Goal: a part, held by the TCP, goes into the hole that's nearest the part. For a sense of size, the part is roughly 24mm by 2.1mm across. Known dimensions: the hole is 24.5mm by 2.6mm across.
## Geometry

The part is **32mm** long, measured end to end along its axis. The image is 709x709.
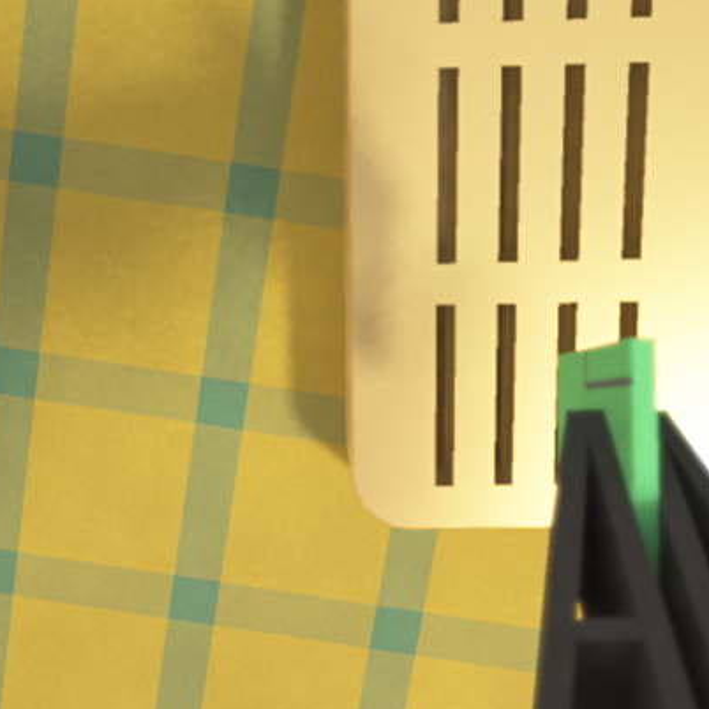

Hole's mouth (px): [505, 396]
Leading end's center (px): [568, 469]
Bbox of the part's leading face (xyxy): [556, 355, 579, 584]
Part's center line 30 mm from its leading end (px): [639, 482]
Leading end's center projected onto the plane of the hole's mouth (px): [514, 395]
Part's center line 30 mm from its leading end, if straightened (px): [635, 563]

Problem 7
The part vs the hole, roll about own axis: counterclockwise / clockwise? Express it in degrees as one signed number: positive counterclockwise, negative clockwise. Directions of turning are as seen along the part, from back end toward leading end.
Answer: 0

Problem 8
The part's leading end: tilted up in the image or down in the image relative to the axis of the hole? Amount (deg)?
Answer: Down, 13°

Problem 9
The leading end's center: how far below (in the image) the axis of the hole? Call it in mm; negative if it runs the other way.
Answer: -0.1
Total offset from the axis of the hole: 1.2 mm
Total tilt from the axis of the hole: 13°
